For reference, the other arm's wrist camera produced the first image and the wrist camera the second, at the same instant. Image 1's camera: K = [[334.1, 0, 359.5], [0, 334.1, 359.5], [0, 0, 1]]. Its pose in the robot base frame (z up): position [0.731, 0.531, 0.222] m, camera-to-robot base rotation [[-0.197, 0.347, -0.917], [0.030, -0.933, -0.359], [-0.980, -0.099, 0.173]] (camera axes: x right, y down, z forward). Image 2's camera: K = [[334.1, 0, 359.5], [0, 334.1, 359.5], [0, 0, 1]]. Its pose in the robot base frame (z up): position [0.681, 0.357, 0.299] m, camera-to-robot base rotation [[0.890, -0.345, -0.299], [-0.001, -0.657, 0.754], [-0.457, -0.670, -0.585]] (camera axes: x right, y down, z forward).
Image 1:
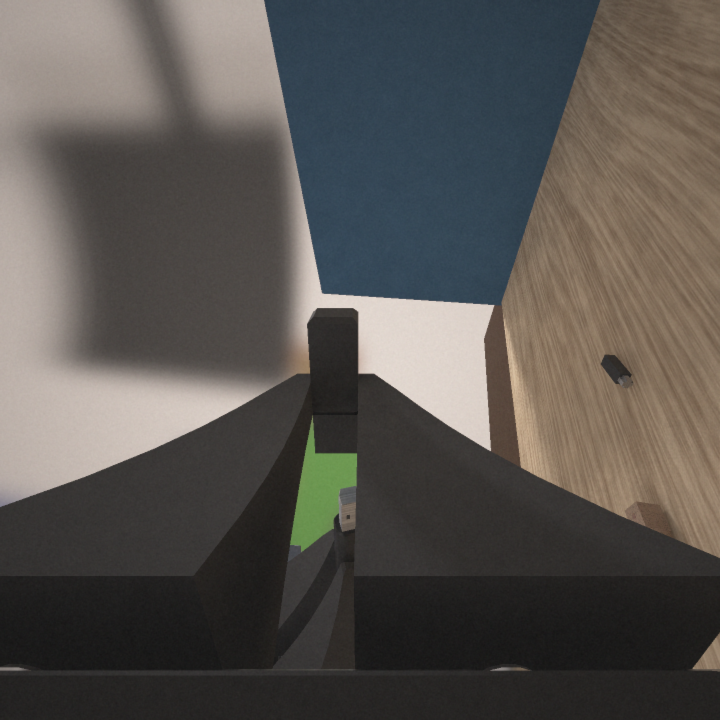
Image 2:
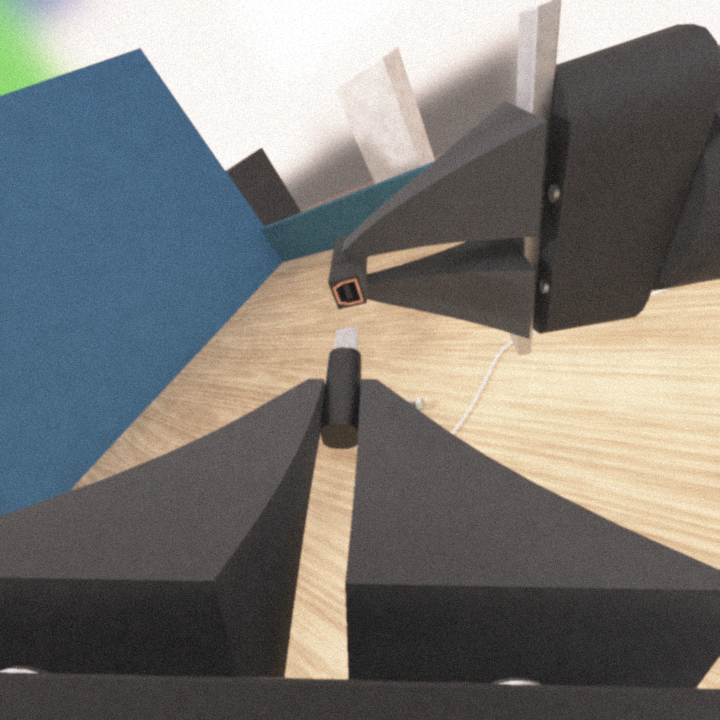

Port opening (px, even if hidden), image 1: (338, 441)
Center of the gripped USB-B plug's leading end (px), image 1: (350, 494)
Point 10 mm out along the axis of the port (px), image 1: (338, 467)
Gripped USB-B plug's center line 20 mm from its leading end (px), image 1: (351, 537)
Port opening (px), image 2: (347, 293)
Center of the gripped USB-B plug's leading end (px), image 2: (347, 336)
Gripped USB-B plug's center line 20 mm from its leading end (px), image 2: (344, 378)
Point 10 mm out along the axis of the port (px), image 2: (346, 308)
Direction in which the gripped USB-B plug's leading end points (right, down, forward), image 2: [0.02, -0.69, 0.73]
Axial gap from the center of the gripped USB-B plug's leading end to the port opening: 22 mm
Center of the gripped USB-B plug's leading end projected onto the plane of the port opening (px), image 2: (349, 301)
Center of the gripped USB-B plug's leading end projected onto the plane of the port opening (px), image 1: (349, 440)

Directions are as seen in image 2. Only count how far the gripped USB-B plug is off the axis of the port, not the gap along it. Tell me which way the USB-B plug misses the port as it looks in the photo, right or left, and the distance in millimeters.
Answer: Right, 1 millimeter

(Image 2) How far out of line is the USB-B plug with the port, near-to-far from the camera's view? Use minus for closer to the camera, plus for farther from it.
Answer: +4 mm

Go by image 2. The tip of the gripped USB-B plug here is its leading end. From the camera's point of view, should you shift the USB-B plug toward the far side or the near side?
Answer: The near side

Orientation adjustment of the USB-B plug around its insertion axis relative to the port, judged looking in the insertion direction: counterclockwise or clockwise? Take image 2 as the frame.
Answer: counterclockwise

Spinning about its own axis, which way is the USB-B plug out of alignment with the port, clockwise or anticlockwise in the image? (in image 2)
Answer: It's out clockwise.

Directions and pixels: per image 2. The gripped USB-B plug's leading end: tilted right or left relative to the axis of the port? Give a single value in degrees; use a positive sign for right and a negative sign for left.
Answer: 0.0

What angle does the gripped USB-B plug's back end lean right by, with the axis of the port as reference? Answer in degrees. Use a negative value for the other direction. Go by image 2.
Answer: 0.0

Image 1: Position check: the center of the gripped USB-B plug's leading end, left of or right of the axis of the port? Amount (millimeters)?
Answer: 4 mm right

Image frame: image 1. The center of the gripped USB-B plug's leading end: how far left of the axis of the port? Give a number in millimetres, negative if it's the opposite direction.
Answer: -4
